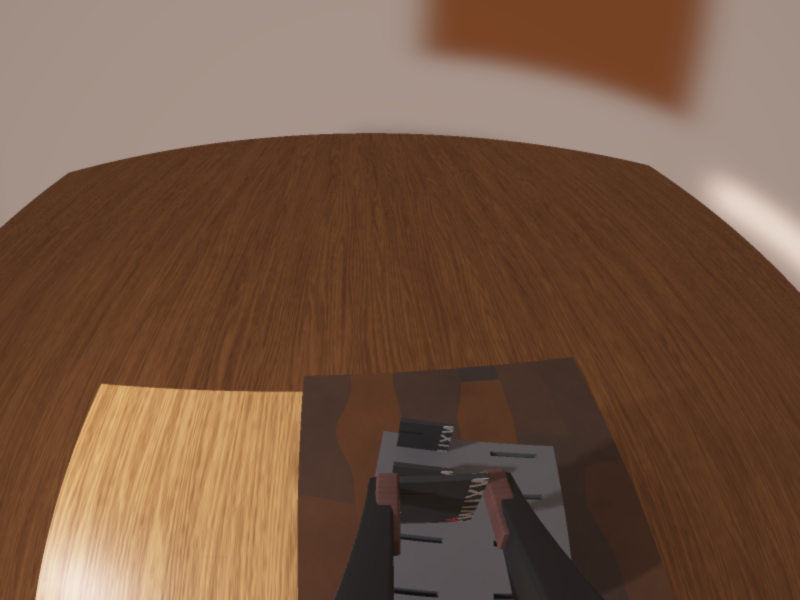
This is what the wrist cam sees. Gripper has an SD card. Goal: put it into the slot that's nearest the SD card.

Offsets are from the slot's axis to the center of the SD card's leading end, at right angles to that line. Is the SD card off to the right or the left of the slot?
It's off to the right.
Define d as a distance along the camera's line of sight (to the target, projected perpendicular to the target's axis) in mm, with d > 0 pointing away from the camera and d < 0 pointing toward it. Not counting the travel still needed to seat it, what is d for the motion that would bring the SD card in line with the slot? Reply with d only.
3
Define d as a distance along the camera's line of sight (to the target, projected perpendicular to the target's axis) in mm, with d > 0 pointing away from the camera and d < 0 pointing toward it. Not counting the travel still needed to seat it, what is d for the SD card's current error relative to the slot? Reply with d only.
-3
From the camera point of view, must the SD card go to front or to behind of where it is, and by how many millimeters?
To behind, 3 mm
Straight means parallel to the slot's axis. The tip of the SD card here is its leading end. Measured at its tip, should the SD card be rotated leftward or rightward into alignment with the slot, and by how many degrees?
Leftward, 2.7°
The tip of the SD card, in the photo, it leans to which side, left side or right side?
right
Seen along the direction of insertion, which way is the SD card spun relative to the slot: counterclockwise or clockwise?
It's spun counterclockwise.
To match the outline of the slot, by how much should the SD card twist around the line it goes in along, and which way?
Clockwise, 7.5°.
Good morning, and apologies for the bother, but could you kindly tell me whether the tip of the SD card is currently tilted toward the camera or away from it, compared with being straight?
Away
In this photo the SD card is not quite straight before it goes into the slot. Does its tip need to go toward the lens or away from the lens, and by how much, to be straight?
Toward the lens, 3.6°
